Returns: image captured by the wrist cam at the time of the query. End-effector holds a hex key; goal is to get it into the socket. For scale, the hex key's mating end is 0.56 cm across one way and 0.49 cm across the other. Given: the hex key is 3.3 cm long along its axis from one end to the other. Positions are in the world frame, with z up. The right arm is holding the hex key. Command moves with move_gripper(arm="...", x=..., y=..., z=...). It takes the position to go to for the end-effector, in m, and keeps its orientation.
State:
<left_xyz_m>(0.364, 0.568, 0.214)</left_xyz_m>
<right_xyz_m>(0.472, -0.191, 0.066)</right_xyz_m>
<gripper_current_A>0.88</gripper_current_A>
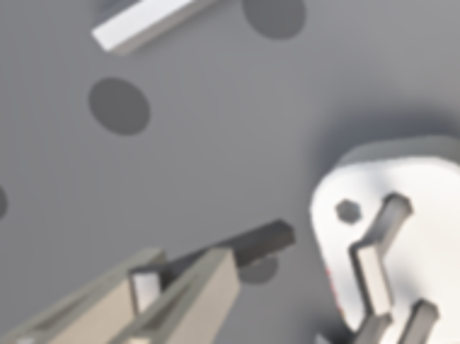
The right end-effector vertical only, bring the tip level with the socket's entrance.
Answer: move_gripper(arm="right", x=0.472, y=-0.191, z=0.034)

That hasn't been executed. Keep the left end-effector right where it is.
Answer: move_gripper(arm="left", x=0.364, y=0.568, z=0.214)
